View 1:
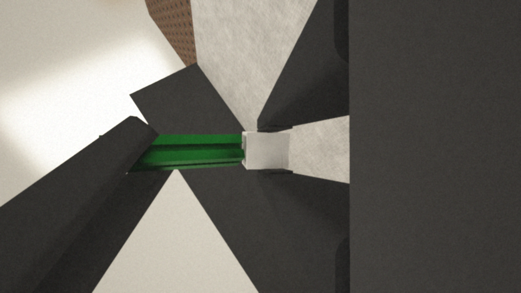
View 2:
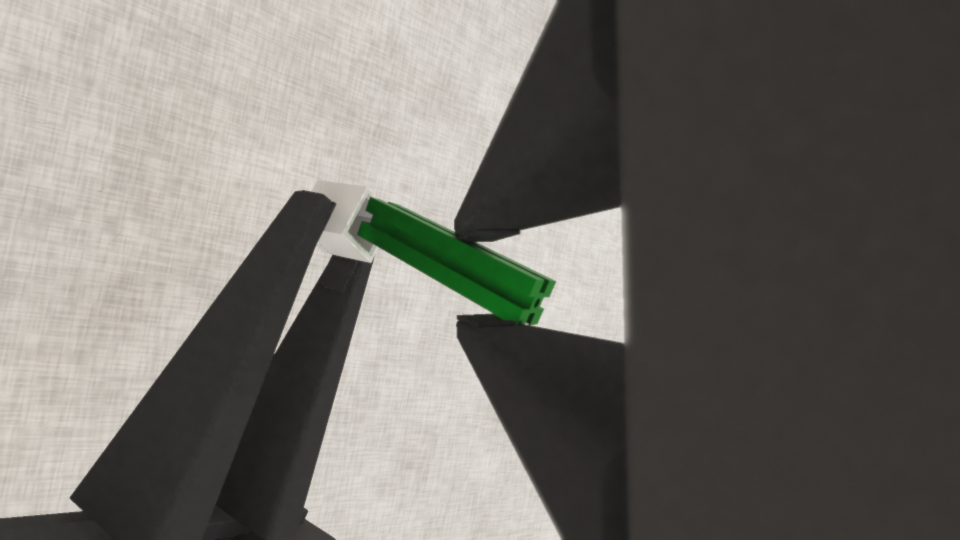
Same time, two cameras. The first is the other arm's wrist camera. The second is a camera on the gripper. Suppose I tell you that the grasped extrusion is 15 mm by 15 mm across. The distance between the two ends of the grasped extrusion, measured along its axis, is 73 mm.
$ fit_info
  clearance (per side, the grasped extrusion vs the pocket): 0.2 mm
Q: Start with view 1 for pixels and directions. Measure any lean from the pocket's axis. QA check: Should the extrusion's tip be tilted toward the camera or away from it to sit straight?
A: The tip should be tilted 15° toward the camera.
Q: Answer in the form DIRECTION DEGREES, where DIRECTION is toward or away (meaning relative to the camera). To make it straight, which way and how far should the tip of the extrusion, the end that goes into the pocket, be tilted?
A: toward 15
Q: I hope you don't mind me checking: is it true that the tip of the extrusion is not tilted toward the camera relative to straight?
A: Yes
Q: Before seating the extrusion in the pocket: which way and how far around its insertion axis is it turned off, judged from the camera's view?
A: counterclockwise 27°
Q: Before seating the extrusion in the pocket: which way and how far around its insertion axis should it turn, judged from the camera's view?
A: clockwise 27°
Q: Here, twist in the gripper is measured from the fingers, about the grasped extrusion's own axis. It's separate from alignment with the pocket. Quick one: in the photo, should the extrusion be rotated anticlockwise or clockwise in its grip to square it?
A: It should be rotated anticlockwise in its grip.
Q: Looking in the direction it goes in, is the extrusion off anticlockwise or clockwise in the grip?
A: clockwise
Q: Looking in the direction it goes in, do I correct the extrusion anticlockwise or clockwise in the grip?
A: anticlockwise
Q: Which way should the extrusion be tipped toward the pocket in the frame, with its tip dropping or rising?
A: dropping
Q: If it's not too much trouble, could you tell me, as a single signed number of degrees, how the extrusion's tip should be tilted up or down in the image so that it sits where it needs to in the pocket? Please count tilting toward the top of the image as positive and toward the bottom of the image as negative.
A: -2°
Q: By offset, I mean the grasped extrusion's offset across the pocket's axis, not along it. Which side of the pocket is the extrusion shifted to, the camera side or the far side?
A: The far side, 3.1 mm.
